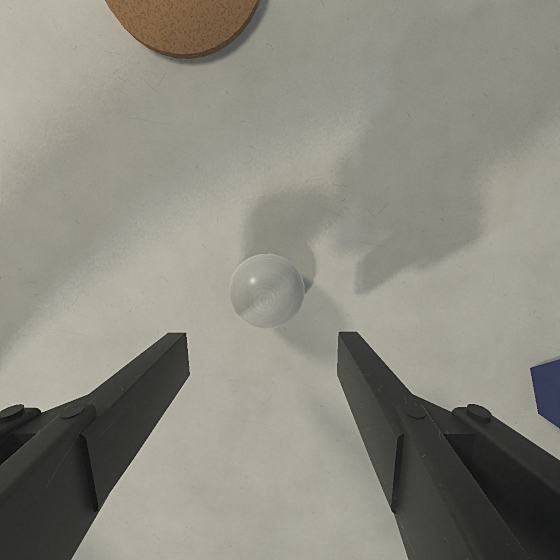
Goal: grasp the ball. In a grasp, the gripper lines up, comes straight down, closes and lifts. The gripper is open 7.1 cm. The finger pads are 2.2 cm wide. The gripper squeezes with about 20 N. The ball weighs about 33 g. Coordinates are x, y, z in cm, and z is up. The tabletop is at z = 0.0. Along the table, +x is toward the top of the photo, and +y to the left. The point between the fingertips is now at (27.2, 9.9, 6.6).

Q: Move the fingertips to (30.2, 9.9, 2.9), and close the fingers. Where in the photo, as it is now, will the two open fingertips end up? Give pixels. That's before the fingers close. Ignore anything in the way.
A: (208, 279) and (325, 278)

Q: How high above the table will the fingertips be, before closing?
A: 2.9 cm

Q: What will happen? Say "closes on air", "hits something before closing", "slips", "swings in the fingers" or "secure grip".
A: secure grip

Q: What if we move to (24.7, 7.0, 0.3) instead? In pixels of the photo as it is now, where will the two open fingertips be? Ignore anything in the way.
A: (262, 345) and (356, 344)

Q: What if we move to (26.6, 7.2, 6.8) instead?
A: (245, 368) and (397, 368)

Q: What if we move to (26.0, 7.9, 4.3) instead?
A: (239, 354) and (362, 354)

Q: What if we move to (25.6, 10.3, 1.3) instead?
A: (213, 339) and (313, 338)

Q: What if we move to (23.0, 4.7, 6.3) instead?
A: (296, 427) and (435, 427)

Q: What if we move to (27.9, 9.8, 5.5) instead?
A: (198, 331) and (336, 330)

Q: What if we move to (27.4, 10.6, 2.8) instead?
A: (200, 322) and (313, 321)

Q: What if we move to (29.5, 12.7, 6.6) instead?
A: (125, 308) and (279, 307)
